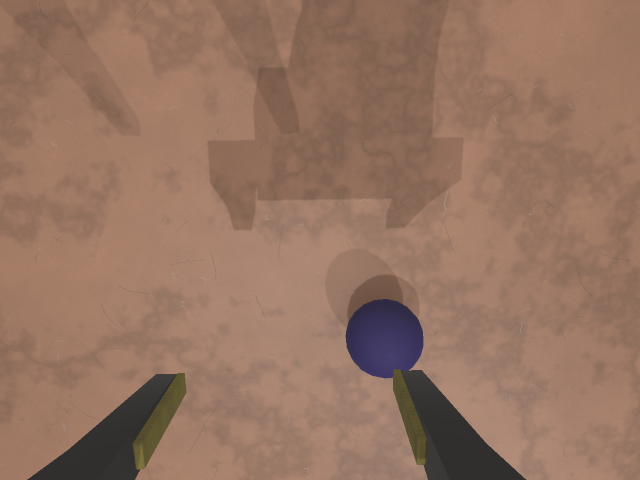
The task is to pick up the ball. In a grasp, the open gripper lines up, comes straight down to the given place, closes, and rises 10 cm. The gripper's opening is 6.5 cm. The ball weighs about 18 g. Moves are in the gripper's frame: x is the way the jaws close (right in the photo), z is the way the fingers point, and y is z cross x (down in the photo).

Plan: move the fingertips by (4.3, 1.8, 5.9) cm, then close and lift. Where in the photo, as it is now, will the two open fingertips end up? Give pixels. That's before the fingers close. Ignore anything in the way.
(321, 347) and (461, 345)

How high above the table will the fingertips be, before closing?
3.4 cm

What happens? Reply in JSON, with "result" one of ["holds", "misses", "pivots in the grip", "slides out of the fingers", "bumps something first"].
{"result": "slides out of the fingers"}

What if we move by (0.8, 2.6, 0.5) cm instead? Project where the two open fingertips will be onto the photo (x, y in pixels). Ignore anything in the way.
(220, 444) and (412, 441)

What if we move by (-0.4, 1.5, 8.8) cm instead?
(232, 319) and (354, 317)

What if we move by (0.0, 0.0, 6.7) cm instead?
(230, 305) and (367, 303)

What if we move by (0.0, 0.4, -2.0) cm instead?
(164, 435) and (405, 431)

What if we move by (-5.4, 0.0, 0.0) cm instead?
(13, 385) and (221, 381)

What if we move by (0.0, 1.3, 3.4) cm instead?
(215, 365) and (377, 363)

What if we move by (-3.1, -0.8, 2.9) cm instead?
(127, 323) and (298, 320)
